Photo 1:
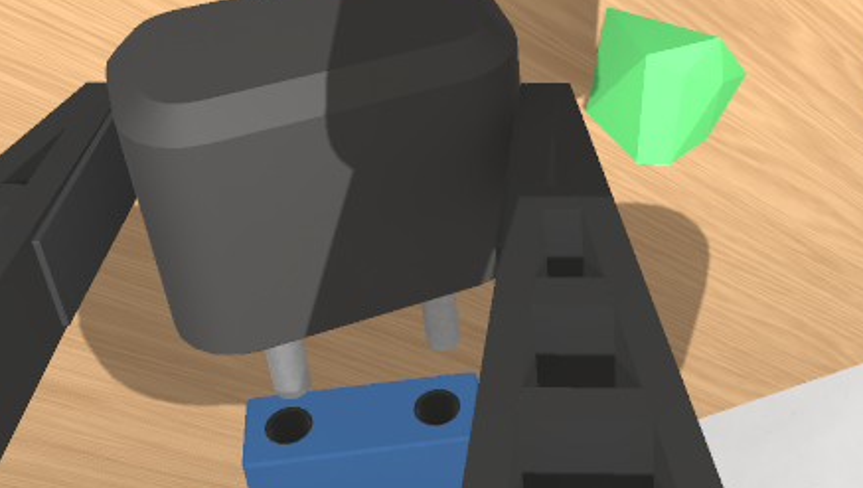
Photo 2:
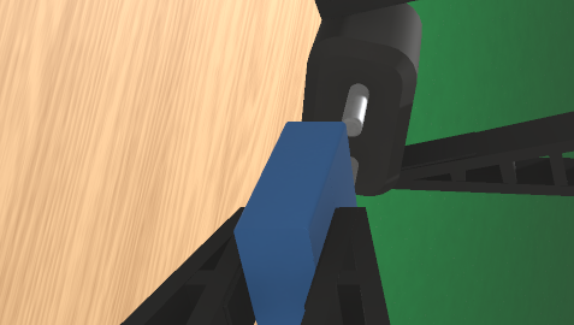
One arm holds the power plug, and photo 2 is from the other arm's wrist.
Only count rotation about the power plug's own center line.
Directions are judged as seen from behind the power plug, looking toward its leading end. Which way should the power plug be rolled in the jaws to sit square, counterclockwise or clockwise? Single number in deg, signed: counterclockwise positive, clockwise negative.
-25
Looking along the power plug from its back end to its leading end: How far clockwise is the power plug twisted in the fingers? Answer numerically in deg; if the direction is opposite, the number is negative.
-25
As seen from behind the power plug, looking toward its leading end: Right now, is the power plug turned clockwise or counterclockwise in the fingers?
counterclockwise
